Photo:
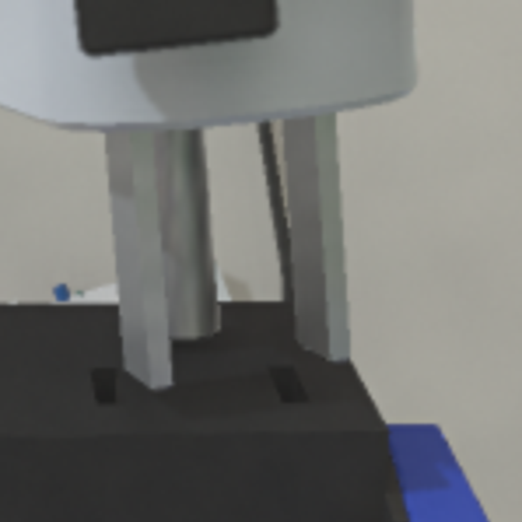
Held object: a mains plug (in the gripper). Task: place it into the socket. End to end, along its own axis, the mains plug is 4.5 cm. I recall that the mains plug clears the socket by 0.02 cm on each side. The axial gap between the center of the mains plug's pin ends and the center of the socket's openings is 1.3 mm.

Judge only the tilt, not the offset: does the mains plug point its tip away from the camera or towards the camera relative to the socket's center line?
towards
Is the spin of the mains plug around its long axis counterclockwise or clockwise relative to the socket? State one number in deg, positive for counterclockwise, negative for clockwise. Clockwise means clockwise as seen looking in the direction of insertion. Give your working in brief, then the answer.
Across its tip, its midline runs from (117, 368) to (307, 339)
Matched to the socket, that would run from (113, 363) to (312, 343)
So it's rolled about 11° counterclockwise
So: 11
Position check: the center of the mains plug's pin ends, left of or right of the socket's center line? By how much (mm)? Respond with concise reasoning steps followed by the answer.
Tip at (213, 353), socket at (189, 358)
Gap along the axis ≈ 1.3 mm
Pushed straight in, it lands at (212, 370)
Its miss has a component of 24.1 px right
Scale that way ≈ 14.0 px/mm
Offset = 24.1 / 14.0 = 1.7 mm
So: right, 1.7 mm
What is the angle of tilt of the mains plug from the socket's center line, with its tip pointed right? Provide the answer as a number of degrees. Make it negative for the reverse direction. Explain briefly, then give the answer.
Tip at (213, 353)
20 mm back along its center line: (191, 71)
If it were straight, that would be at (223, 76)
The difference has a component of 32.5 px left
At about 14.68 px/mm, that's 32.5 / 14.68 = 2.2 mm
Its back end leans asin(2.2 / 20) = 6° that way, so its tip points right
So: 6
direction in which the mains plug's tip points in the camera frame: [0.08, 0.98, 0.19]
